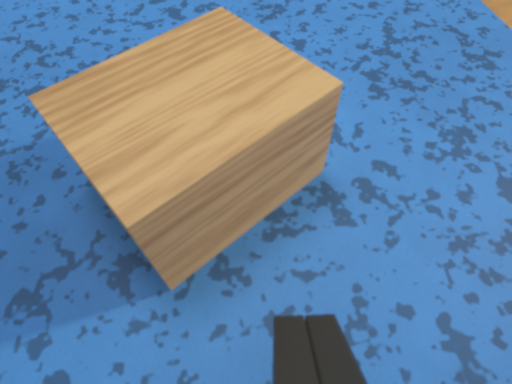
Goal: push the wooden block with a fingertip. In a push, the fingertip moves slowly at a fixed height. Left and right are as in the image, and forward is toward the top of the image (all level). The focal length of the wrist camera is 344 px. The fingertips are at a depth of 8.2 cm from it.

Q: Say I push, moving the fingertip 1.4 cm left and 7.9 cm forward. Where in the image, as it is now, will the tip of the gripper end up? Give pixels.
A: (249, 113)

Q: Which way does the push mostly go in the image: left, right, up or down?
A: up

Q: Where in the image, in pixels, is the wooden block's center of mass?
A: (197, 139)

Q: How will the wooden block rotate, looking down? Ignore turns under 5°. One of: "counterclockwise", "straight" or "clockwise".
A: counterclockwise
